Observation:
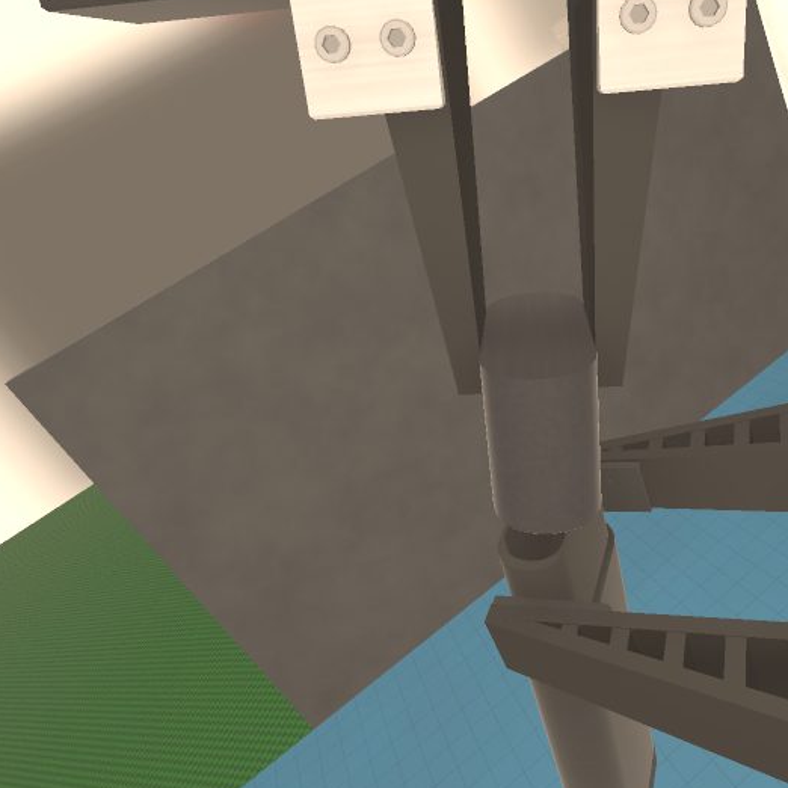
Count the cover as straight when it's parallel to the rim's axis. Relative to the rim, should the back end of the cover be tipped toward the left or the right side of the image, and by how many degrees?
Toward the left side, 8.3 degrees
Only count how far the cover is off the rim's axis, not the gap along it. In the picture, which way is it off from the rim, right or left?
right
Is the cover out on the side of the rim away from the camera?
No
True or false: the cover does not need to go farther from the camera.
False
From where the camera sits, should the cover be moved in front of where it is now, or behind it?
behind
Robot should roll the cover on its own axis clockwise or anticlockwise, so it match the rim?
clockwise
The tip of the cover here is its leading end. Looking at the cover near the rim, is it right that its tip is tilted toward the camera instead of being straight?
Yes
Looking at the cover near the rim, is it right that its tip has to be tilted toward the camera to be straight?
No
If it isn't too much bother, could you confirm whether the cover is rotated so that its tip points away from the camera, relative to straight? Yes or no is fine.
No
